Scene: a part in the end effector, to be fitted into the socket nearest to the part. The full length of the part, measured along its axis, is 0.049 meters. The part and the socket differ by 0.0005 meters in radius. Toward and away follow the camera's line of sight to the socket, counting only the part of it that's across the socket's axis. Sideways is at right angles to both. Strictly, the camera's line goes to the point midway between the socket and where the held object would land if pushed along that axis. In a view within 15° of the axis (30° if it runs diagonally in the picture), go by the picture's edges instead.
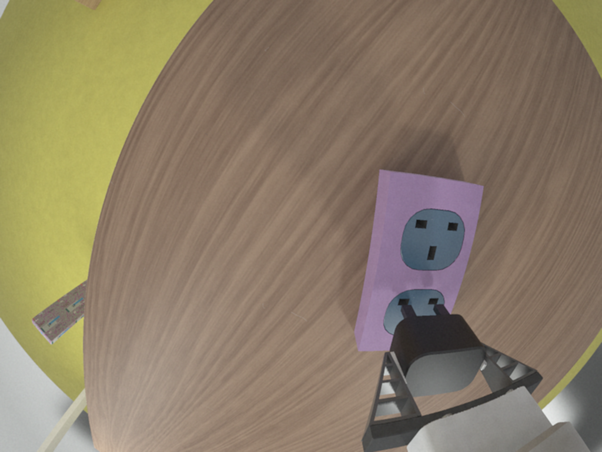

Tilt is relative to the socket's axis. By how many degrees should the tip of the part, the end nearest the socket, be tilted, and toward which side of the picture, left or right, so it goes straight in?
3° to the left
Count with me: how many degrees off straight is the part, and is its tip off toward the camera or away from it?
4 degrees, away from the camera.
